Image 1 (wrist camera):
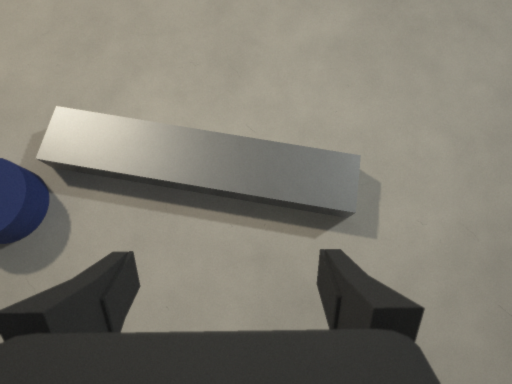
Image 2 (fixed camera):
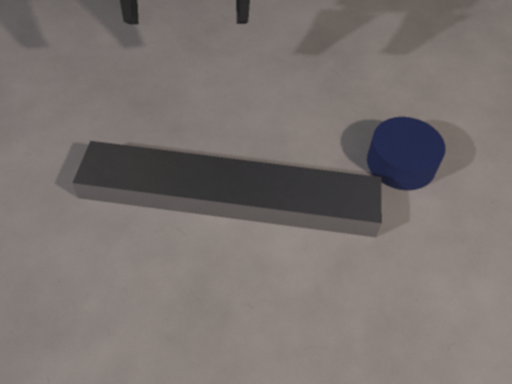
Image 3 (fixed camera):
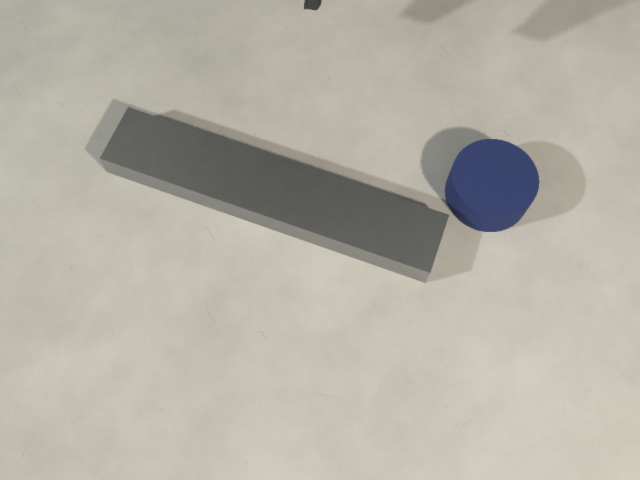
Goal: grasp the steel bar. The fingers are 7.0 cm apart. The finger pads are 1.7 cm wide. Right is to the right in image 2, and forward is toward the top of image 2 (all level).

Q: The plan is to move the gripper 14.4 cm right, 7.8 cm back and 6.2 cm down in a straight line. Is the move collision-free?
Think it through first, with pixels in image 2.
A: Path of the gripper's tip: (187, 23) to (385, 168)
Height above the table: 9.8 cm to 3.7 cm
Nothing is in the way.
Answer: Yes.
